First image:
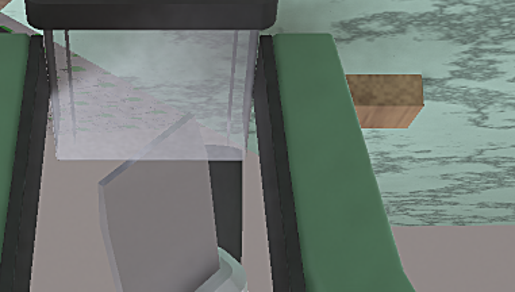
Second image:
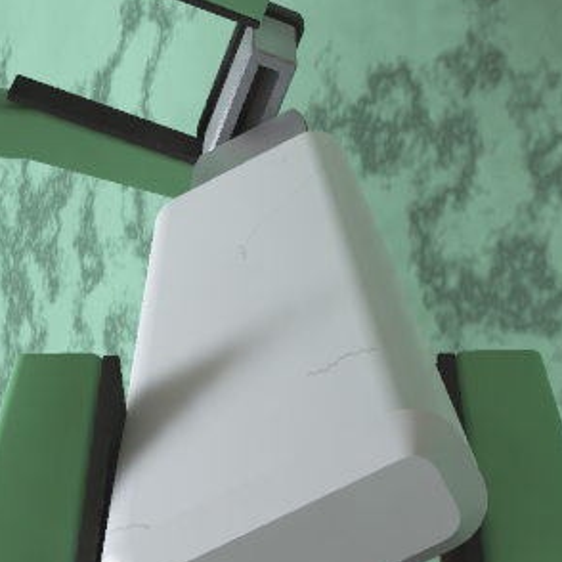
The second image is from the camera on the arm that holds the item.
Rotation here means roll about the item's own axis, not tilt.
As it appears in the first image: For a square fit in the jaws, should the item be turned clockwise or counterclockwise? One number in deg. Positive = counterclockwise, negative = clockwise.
27
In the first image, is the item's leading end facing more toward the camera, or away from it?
toward
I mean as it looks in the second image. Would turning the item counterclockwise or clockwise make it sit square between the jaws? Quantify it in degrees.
27 deg clockwise
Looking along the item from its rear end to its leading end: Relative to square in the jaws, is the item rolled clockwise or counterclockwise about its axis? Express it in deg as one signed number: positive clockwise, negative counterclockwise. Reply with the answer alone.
-27
